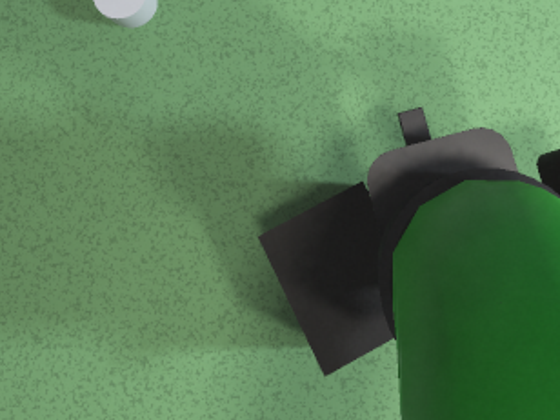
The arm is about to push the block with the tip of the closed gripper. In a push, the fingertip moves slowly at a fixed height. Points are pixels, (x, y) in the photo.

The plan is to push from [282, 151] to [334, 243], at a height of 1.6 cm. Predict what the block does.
It slides along with almost no turn.
